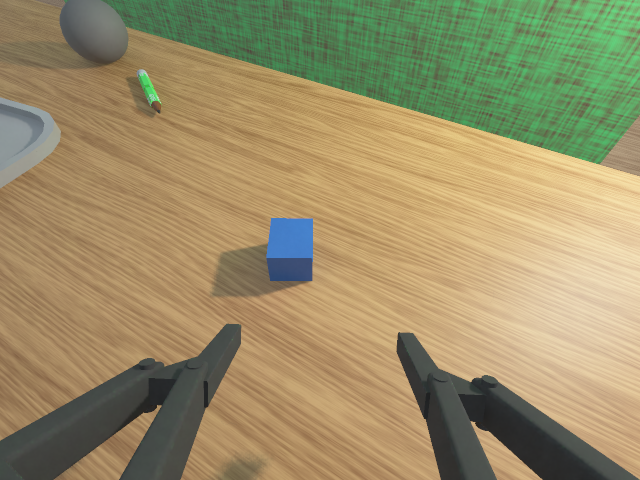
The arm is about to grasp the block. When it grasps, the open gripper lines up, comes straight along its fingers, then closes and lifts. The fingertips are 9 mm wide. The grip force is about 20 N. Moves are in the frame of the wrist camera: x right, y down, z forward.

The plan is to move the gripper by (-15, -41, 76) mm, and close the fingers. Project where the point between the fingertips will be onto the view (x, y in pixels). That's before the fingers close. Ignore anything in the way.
(295, 240)

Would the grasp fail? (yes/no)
no

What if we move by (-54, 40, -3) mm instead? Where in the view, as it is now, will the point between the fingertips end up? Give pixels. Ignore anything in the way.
(187, 437)

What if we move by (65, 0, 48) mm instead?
(434, 313)

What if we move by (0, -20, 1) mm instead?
(318, 290)

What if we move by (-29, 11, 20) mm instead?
(258, 348)
